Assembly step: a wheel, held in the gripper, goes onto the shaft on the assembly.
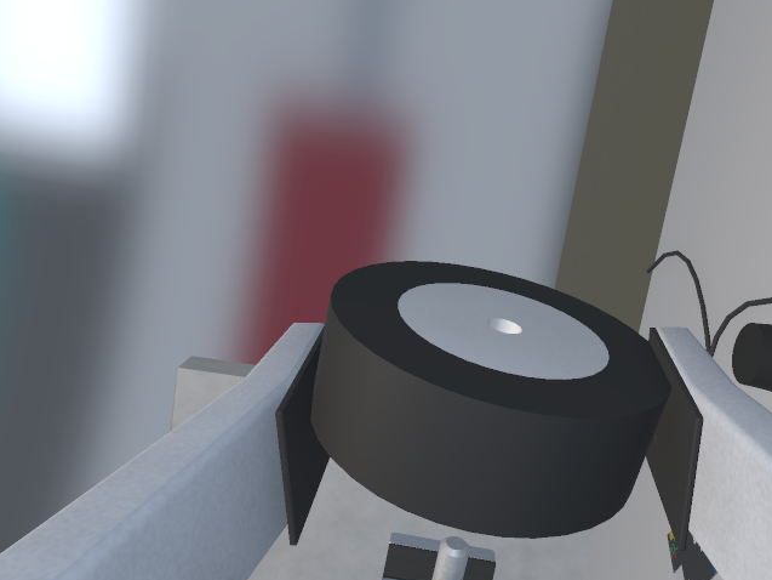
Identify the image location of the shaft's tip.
[456, 543]

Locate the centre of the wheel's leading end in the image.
[474, 432]

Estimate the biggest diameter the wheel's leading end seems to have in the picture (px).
331 px

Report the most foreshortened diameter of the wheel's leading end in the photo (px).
168 px

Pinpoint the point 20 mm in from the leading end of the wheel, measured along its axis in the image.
[502, 332]

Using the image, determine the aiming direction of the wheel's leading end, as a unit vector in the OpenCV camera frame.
[-0.25, 0.90, 0.36]

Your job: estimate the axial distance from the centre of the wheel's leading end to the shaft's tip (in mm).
23.6 mm

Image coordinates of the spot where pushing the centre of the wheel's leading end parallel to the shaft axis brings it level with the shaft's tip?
[449, 537]

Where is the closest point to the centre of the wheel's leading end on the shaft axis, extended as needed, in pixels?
[481, 437]

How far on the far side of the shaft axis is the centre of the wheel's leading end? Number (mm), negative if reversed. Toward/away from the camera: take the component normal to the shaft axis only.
1.1

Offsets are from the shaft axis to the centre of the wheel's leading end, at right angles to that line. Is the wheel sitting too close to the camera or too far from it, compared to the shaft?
Too far

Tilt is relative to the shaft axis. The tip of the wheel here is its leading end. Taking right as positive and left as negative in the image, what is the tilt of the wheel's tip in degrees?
-2°

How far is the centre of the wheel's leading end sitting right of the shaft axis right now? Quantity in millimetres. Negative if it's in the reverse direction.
-1.5

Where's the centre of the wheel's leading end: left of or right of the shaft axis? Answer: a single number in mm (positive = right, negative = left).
-1.5
